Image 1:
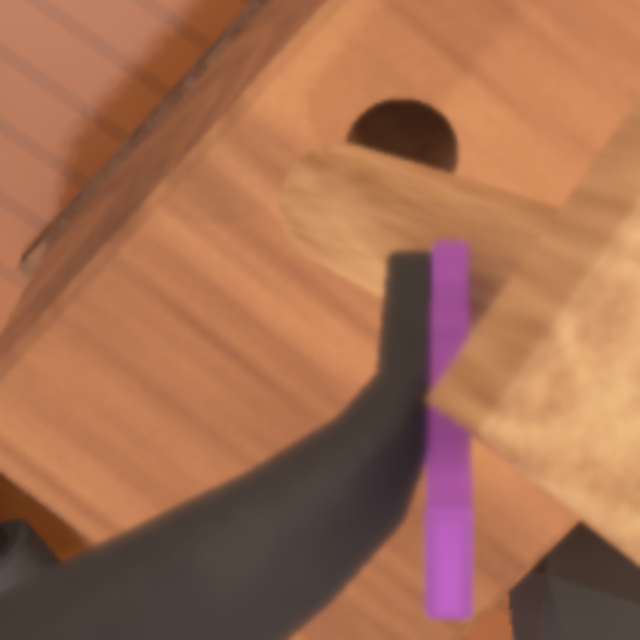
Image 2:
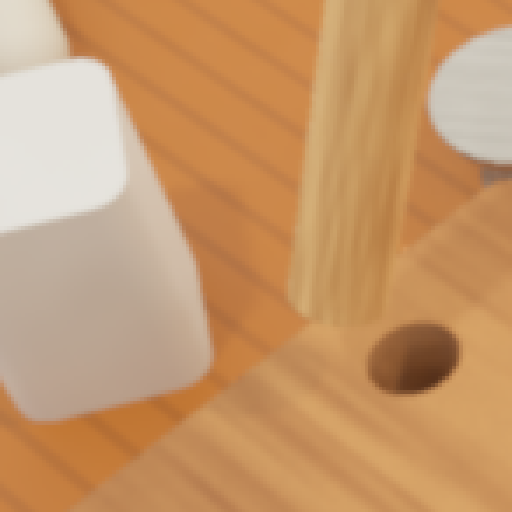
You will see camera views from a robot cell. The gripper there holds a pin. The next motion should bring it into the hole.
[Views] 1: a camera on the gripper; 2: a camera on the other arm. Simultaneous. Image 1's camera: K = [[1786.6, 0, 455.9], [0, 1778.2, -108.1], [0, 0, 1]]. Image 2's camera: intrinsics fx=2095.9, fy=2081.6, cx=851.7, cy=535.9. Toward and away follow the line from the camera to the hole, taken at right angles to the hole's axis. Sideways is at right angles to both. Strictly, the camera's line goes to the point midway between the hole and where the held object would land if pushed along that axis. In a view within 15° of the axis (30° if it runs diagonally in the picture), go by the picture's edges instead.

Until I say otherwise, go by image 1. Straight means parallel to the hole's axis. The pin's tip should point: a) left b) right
b
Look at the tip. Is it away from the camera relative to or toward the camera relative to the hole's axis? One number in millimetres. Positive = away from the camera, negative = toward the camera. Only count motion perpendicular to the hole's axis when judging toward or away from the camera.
1.3
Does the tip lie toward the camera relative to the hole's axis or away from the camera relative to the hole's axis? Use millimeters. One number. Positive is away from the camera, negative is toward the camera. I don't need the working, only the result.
1.3
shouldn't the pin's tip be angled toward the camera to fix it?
yes
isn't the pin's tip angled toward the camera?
no
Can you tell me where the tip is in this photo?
[337, 203]
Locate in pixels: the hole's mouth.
[401, 152]
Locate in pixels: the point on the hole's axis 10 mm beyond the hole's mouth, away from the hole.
[398, 190]
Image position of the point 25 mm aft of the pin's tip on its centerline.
[427, 240]
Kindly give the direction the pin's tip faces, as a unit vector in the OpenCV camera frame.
[-0.35, 0.04, 0.94]
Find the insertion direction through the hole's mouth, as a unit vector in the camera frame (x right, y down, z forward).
[0.00, -0.22, 0.98]
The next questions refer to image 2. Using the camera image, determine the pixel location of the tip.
[337, 297]
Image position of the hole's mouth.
[413, 358]
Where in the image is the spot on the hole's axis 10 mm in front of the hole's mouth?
[391, 302]
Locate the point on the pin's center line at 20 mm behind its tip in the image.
[360, 148]
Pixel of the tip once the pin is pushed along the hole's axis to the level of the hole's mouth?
[366, 364]
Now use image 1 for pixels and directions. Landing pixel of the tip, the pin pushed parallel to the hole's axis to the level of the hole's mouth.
[345, 157]
